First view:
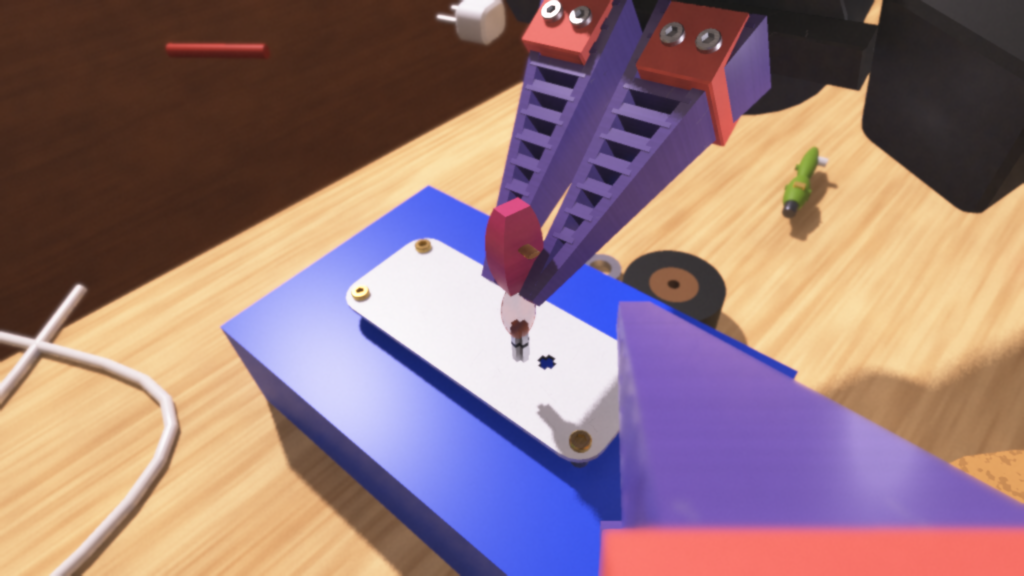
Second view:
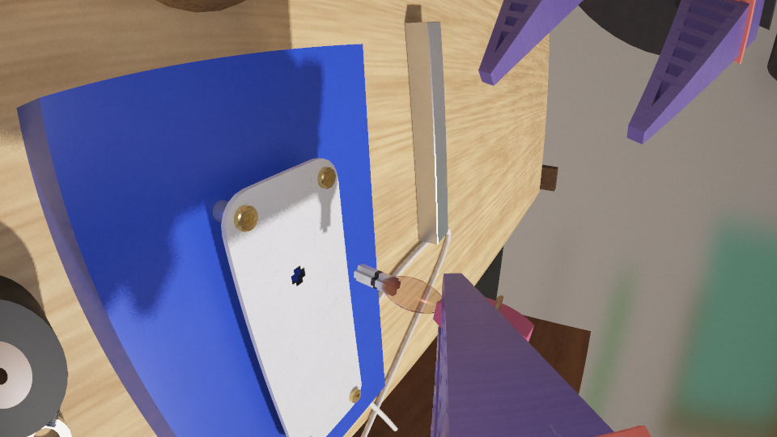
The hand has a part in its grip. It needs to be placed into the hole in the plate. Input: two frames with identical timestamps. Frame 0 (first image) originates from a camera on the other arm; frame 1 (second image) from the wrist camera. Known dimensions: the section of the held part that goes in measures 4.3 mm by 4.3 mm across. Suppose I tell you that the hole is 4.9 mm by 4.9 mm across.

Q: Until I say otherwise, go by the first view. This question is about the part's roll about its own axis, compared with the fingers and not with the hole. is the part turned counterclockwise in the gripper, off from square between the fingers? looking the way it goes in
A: no
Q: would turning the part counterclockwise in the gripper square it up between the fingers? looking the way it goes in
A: yes
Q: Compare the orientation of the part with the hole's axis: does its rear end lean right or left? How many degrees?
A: 0°
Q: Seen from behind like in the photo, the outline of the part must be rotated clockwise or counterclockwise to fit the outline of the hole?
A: counterclockwise
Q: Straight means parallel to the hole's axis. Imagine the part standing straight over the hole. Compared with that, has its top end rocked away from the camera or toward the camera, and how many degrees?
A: Away from the camera, 5 degrees.
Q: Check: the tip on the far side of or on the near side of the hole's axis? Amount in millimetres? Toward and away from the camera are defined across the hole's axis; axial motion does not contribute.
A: 7 mm to the near side
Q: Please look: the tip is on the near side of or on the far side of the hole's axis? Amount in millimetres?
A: 7 mm to the near side
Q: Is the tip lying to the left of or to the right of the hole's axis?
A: Left
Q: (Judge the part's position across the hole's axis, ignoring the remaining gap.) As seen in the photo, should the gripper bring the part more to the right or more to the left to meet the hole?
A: It should bring it more to the right.
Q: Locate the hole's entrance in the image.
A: (546, 362)
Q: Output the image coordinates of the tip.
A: (521, 357)
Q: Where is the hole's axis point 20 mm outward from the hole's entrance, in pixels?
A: (546, 314)
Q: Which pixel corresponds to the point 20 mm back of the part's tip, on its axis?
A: (517, 298)
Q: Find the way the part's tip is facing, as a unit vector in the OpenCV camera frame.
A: [0.04, 0.76, 0.65]
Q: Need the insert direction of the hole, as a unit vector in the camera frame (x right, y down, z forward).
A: [0.04, 0.69, 0.72]
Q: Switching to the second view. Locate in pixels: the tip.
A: (359, 271)
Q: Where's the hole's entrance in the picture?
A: (298, 276)
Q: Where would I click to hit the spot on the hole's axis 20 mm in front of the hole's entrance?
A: (362, 299)
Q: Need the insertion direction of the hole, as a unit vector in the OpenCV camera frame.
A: [-0.85, -0.17, 0.49]
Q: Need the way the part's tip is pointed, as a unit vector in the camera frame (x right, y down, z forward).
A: [-0.81, -0.25, 0.52]
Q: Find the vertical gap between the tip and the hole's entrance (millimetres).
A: 12
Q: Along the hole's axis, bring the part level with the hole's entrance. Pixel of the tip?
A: (322, 260)
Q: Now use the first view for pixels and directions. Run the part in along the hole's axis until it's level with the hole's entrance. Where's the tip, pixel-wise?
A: (523, 384)
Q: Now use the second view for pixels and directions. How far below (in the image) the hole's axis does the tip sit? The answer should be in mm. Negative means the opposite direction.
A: -6
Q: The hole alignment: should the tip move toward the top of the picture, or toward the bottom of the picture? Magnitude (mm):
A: 6 mm down
